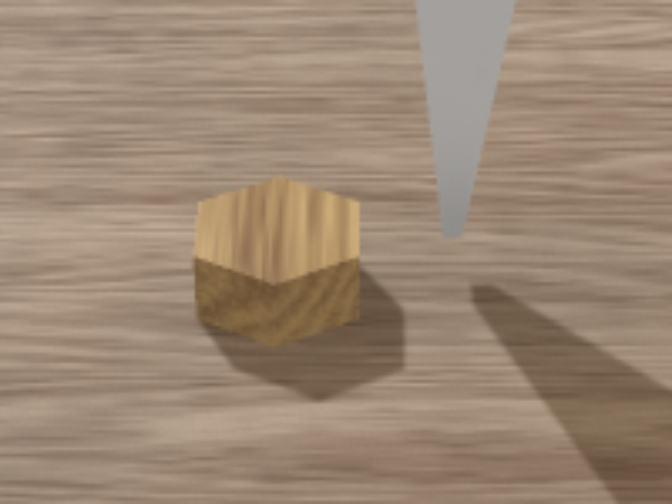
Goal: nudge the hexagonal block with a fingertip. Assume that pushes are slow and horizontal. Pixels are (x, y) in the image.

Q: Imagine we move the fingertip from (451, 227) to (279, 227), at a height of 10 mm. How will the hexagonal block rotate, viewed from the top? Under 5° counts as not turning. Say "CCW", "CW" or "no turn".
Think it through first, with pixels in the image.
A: In the image, it goes mostly left.
The center of mass is at (278, 259). Projected to the push's height, it's at (278, 252).
The push's line passes above the center of mass.
Pushing left, above the center of mass, turns it counterclockwise.
Answer: CCW
